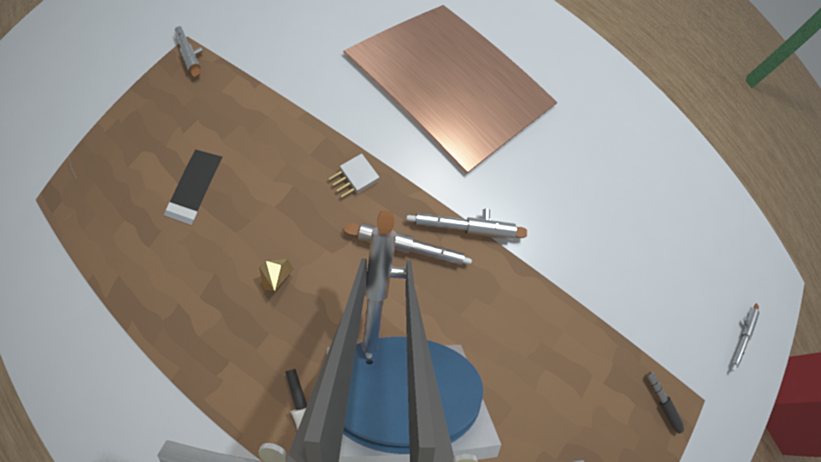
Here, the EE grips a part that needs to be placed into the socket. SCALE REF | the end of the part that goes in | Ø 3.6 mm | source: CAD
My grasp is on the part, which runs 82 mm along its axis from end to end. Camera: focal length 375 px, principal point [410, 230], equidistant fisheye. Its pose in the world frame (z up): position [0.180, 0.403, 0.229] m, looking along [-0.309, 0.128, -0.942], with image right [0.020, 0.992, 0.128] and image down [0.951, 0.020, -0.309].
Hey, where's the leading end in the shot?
[368, 356]

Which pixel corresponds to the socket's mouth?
[369, 362]

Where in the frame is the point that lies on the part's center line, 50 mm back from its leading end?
[378, 276]

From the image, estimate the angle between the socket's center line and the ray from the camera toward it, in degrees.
51°

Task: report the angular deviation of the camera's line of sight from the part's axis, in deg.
50°

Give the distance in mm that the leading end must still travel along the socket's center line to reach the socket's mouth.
2 mm

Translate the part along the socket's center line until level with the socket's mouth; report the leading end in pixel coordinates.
[368, 359]

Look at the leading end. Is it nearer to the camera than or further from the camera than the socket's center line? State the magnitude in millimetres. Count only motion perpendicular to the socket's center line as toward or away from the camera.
Further, 3 mm

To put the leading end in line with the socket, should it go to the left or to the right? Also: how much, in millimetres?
0 mm

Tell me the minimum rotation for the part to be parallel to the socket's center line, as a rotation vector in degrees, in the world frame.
[3, -3, 4]

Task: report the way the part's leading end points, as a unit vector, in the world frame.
[0.77, -0.08, -0.63]

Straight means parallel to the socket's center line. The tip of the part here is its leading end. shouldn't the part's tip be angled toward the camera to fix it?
yes

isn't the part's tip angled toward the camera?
no

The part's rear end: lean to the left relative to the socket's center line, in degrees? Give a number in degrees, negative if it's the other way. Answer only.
-5
